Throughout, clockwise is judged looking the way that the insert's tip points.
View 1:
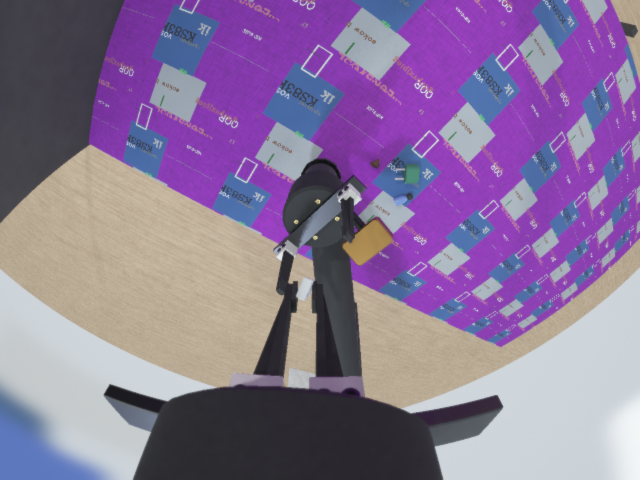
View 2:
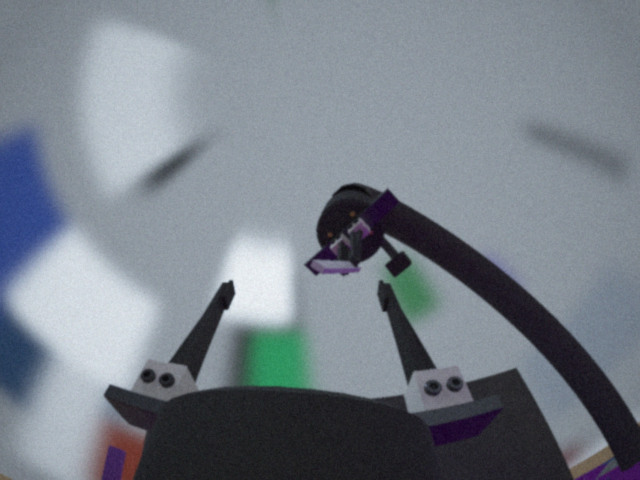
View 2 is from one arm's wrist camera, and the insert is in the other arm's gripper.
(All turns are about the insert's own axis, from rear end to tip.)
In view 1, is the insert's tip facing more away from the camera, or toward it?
Away
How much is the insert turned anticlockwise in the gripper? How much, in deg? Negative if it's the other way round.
-22
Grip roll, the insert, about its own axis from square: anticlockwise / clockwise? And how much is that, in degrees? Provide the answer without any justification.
Clockwise, 22 degrees
